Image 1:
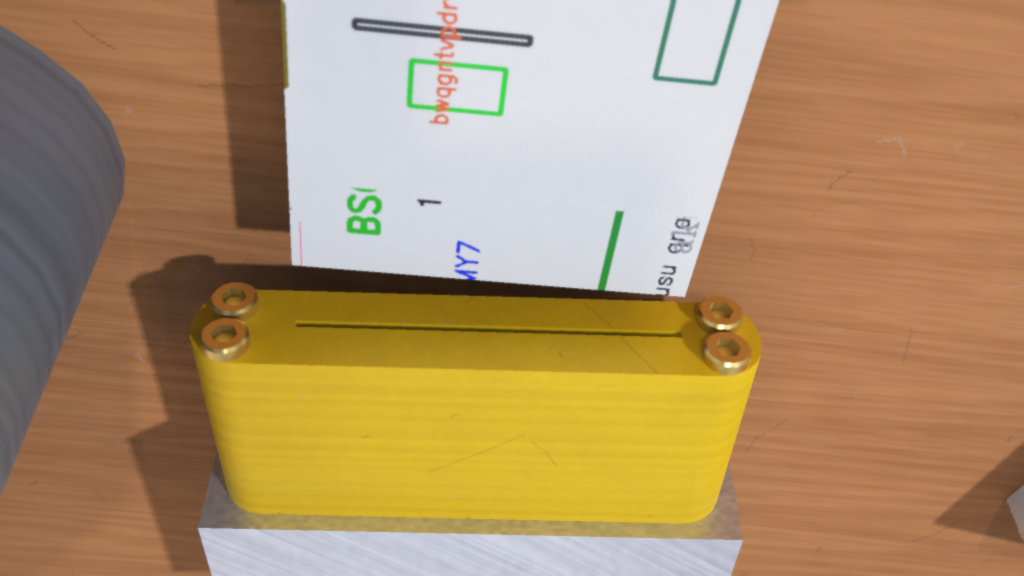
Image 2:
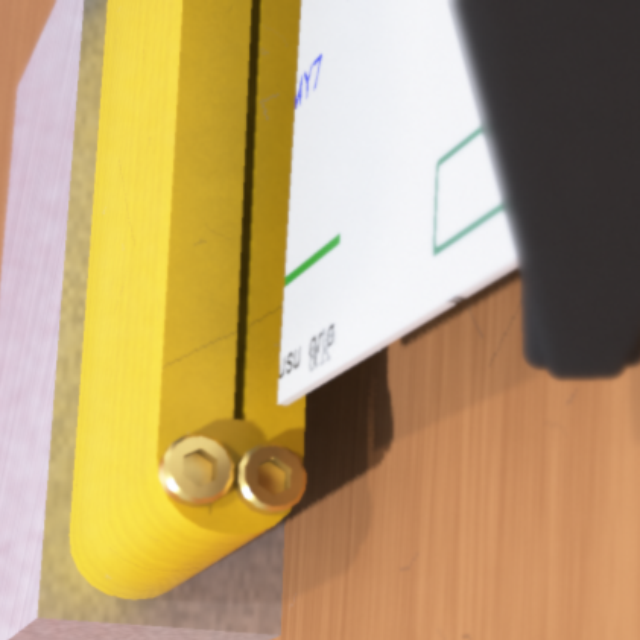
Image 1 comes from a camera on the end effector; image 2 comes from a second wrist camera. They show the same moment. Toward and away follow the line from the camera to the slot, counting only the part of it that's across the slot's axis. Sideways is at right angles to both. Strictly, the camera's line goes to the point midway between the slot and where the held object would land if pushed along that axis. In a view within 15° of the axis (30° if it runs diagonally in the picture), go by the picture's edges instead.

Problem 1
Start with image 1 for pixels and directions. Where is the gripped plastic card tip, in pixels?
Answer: [491, 279]
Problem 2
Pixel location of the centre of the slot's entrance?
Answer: [489, 328]
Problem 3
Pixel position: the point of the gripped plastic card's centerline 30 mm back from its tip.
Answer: [516, 97]
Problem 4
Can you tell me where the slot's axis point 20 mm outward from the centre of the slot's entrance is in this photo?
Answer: [493, 220]
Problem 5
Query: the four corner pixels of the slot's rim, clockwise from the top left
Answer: [304, 320], [673, 330], [674, 337], [302, 326]
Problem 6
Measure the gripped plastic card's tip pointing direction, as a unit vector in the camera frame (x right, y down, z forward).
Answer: [-0.11, 0.71, 0.70]
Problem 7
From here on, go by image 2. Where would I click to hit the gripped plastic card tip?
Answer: [297, 132]
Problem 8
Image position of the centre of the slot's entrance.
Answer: [250, 158]
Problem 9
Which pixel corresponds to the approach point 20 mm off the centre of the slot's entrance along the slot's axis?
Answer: [322, 68]
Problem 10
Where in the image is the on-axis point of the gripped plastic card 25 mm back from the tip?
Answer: [400, 27]
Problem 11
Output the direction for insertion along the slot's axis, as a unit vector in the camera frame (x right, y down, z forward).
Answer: [-0.46, 0.25, 0.85]
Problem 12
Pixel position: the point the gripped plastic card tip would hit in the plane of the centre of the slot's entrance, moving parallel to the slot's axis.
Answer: [272, 162]
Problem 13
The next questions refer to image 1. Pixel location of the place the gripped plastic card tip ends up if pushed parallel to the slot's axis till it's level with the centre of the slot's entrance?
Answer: [489, 317]
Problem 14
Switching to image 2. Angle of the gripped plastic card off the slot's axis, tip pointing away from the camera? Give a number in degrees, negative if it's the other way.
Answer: +4
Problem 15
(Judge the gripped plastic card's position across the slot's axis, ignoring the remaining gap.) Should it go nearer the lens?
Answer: Yes
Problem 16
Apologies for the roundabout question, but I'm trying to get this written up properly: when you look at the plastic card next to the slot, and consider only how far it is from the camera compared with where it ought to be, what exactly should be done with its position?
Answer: Move it closer to the camera
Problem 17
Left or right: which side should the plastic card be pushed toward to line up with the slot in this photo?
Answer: left
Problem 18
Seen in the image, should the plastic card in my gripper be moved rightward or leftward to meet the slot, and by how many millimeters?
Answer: Leftward, 2 mm
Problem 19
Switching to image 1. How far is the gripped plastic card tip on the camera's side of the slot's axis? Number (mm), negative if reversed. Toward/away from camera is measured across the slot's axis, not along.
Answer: -2
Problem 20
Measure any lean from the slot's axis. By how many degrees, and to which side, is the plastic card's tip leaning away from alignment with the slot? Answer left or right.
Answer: 4 degrees, left
